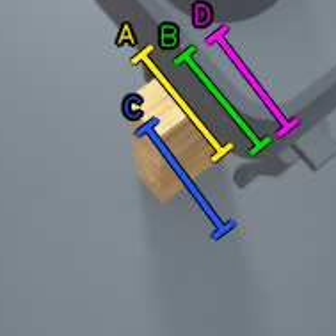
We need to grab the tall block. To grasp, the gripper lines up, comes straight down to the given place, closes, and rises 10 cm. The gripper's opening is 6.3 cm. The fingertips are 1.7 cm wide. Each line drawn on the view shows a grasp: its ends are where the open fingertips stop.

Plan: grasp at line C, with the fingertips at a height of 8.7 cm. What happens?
A finger hits the tall block on the way in.
